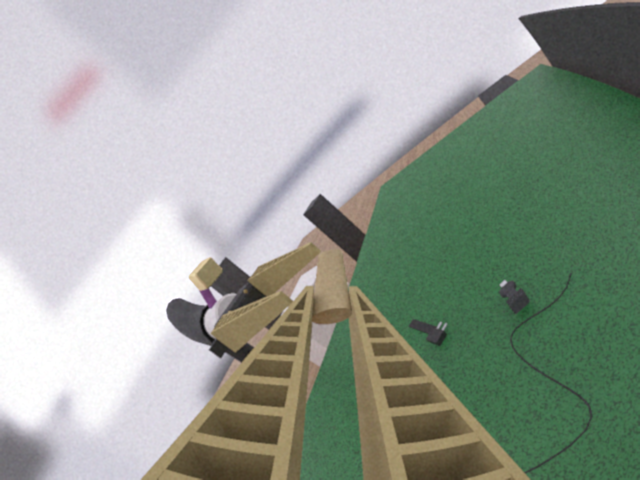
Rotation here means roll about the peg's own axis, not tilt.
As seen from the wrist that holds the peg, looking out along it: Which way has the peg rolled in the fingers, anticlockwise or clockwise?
Anticlockwise
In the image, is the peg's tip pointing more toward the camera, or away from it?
Away
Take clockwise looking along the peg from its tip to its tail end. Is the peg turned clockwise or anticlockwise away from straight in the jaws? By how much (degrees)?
15 degrees clockwise
